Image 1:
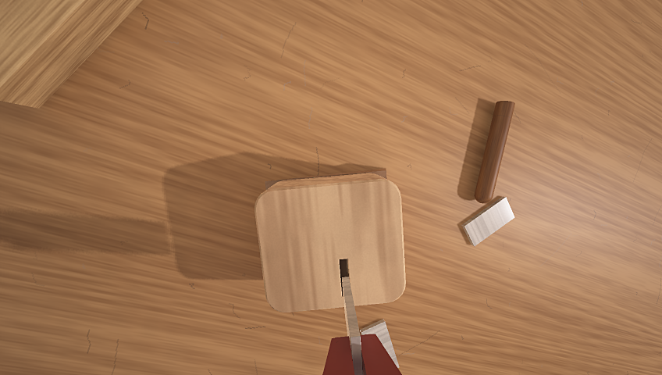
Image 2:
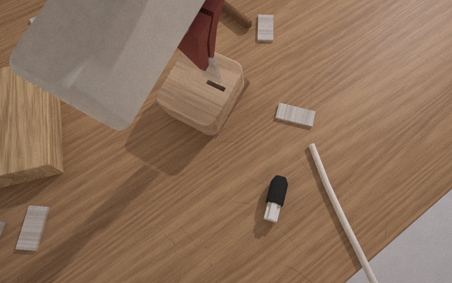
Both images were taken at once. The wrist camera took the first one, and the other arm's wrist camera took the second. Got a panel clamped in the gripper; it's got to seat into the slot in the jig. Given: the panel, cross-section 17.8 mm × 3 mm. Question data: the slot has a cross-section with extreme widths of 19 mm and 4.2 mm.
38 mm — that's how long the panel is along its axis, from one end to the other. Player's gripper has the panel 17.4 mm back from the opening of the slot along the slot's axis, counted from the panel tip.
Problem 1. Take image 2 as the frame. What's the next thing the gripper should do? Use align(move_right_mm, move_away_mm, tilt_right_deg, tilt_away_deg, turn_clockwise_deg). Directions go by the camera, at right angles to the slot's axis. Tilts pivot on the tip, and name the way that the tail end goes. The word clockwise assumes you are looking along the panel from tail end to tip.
align(0.4, 0.2, 0, 0, 0)
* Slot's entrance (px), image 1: [344, 277]
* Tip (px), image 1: [346, 296]
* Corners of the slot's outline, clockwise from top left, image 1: [338, 259], [347, 259], [350, 295], [342, 296]
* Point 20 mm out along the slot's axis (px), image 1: [348, 299]
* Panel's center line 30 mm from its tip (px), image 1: [354, 345]
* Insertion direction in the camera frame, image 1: [-0.03, -0.14, 0.99]
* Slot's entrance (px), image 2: [215, 85]
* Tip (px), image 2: [212, 78]
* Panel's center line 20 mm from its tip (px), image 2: [208, 68]
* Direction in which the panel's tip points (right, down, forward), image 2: [0.11, 0.22, 0.97]
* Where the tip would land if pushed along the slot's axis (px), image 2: [215, 86]
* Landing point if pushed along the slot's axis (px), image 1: [343, 277]
